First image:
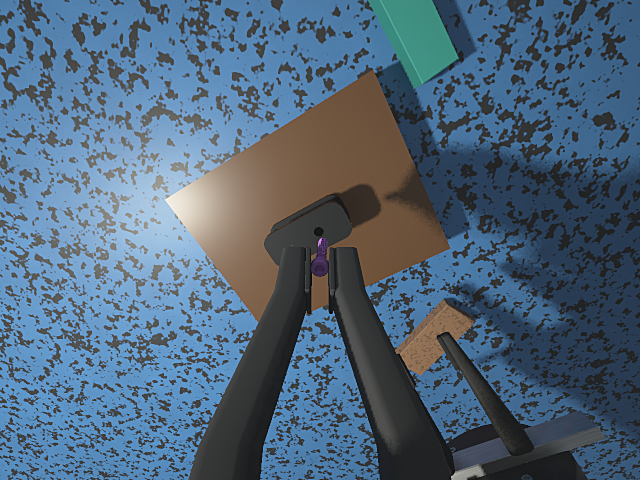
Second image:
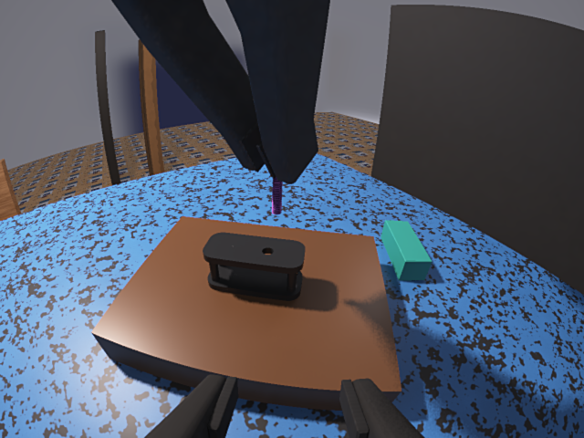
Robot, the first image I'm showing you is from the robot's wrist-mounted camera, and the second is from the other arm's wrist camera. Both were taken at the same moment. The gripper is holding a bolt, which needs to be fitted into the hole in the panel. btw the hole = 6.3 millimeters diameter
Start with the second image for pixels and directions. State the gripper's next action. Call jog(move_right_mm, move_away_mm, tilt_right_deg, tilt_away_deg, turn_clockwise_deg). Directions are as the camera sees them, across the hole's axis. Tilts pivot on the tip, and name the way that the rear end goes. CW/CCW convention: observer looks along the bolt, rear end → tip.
jog(-4.3, -0.2, 0, -2, 0)

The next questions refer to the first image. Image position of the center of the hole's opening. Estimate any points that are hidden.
(318, 231)

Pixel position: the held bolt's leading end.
(323, 241)

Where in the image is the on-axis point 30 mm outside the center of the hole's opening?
(316, 251)

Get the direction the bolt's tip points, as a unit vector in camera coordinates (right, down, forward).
[0.06, -0.33, 0.94]

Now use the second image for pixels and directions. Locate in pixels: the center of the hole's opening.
(267, 251)

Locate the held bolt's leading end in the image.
(276, 212)

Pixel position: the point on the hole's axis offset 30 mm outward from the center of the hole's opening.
(268, 201)

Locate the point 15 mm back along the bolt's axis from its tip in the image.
(277, 184)

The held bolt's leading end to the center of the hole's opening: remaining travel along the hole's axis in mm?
23.6 mm

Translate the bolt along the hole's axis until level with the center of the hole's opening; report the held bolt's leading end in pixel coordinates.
(275, 251)

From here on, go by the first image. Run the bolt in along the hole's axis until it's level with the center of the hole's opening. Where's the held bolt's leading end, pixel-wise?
(324, 227)

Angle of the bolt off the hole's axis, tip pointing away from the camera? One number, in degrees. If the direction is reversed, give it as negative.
2
